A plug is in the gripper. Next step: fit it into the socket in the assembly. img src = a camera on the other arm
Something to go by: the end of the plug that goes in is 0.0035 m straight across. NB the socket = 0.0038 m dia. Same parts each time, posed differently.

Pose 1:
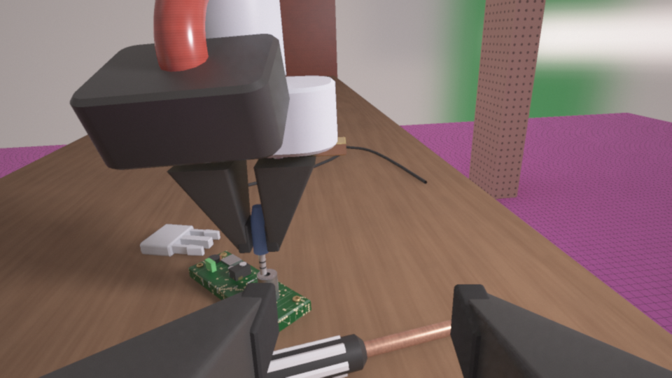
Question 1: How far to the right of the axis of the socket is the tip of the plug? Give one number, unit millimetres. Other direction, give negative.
-2
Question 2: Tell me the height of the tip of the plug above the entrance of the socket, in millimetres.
2 mm

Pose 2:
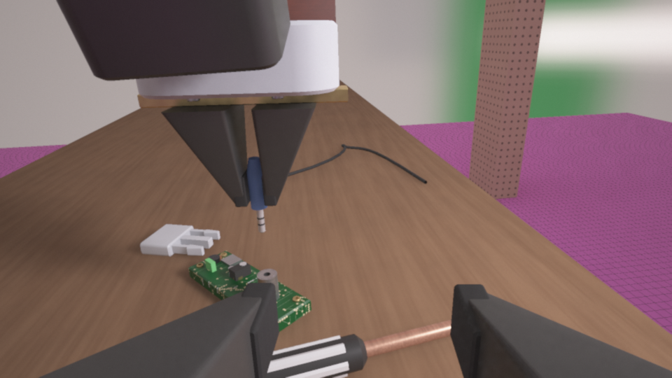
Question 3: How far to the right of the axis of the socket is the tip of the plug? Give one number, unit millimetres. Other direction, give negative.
0
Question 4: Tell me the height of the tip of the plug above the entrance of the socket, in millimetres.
26 mm

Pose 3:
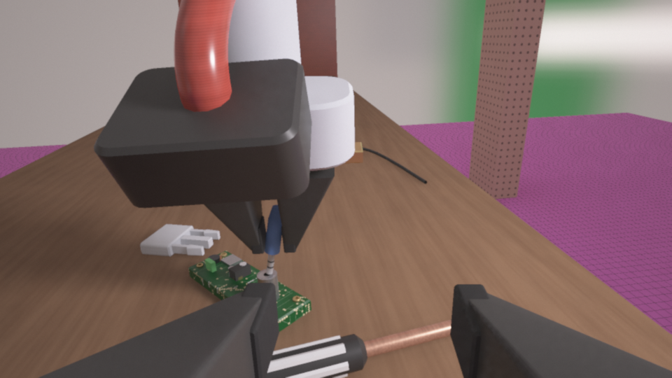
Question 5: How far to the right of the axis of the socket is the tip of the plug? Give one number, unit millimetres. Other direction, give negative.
+1
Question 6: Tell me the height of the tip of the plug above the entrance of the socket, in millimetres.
0 mm

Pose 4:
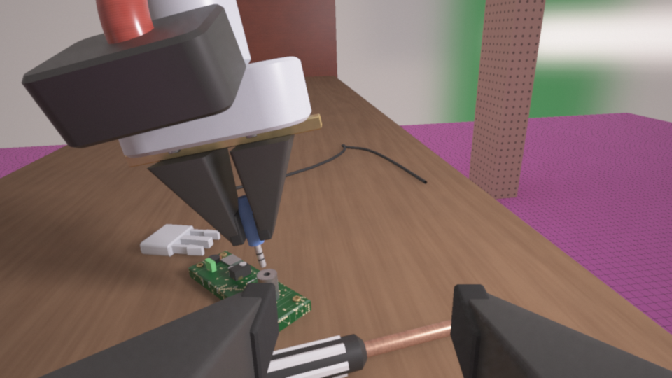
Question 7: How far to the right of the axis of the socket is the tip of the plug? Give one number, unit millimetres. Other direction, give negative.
-1
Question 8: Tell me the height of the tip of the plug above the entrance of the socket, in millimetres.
7 mm

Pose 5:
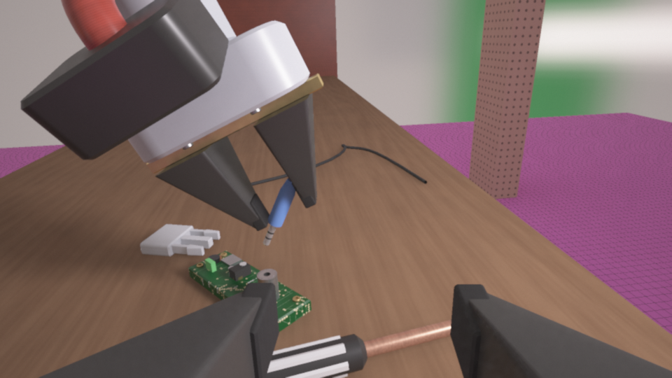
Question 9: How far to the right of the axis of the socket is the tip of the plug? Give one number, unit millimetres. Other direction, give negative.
+1
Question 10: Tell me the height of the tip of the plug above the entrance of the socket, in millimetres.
16 mm
